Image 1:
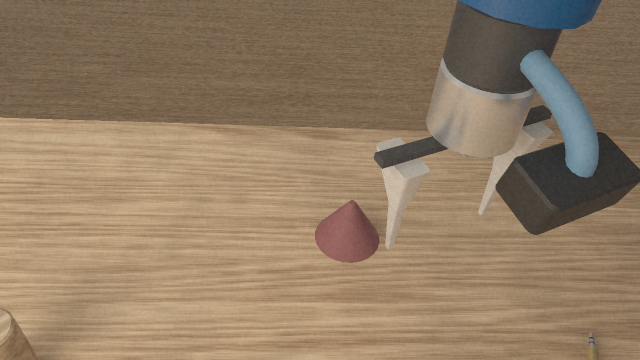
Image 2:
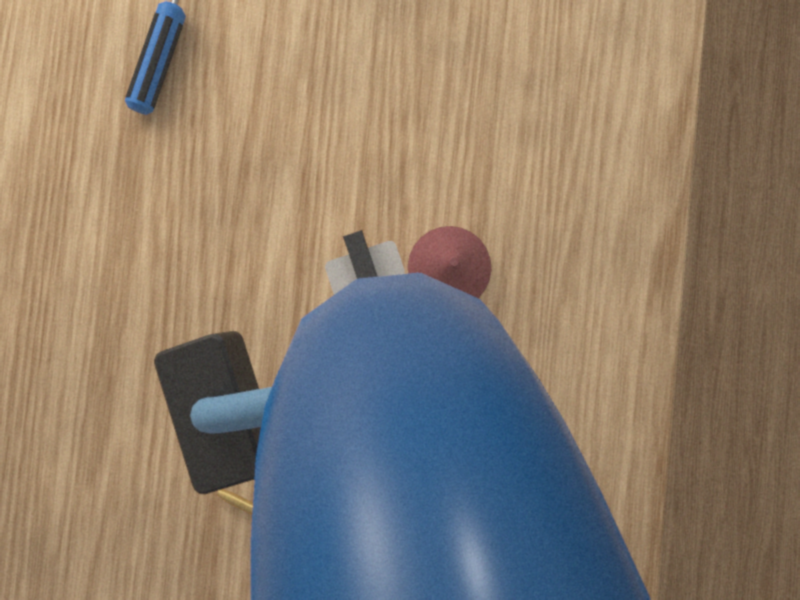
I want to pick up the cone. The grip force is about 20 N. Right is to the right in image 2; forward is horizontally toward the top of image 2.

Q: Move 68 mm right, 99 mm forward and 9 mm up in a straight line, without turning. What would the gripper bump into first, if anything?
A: Nothing
